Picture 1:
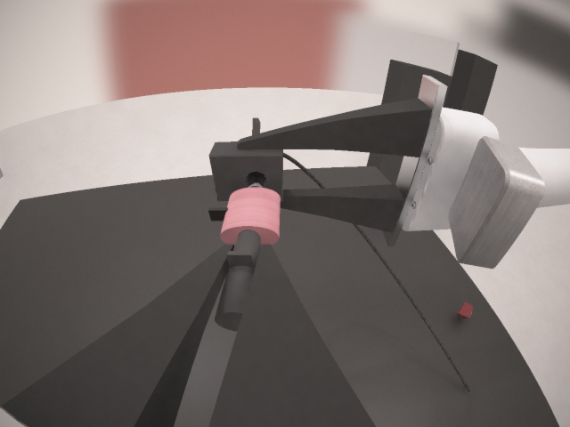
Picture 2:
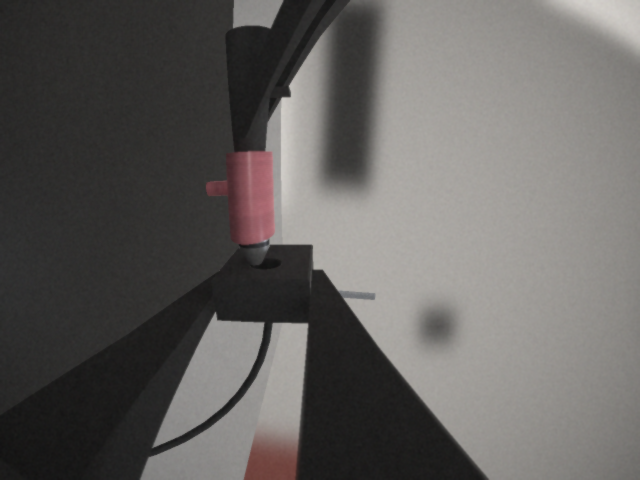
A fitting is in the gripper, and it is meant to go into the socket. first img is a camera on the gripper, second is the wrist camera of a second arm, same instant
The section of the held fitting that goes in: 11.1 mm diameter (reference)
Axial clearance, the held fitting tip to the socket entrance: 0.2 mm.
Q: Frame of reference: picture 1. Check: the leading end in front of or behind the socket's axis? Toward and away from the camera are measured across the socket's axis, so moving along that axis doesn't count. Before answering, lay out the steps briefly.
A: Picture 1: leading end at [256, 185], socket at [256, 180]
Picture 2: leading end at [255, 263], socket at [265, 263]
Let g be the gap along the axis, d the offset away from picture 1's camera, and s the offset to the right in picture 1
s ≈ 0.8 mm
In picture 1 it looks 3.1 mm out along the axis: 0.59 g + 0.81 d = 3.1
In picture 2 it looks 0.4 mm out along the axis: 0.94 g + 0.13 d - 0.31 s = 0.4
Solving: g = 0.2 mm, d = 3.7 mm
=> behind
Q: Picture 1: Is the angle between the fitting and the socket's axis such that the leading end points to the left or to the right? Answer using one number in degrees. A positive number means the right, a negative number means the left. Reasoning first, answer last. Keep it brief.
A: Leading end at [256, 185]
50 mm back along its center line: [246, 254]
If it were straight, that would be at [246, 254]
The difference has a component of 0.0 px to the left
At about 2.28 px/mm, that's 0.0 / 2.28 = 0.0 mm
Its rear end leans asin(0.0 / 50) = 0° that way
=> 0
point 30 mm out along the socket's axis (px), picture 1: [250, 216]
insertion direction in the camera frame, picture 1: [0.01, -0.68, 0.74]
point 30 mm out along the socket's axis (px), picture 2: [261, 180]
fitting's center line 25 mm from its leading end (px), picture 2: [251, 194]
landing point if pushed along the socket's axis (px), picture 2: [255, 263]
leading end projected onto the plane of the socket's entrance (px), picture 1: [256, 185]
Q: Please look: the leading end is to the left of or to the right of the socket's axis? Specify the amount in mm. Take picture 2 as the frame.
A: 3.8 mm left
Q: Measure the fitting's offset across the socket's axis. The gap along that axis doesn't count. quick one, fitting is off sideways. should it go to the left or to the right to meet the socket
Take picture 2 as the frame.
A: to the right
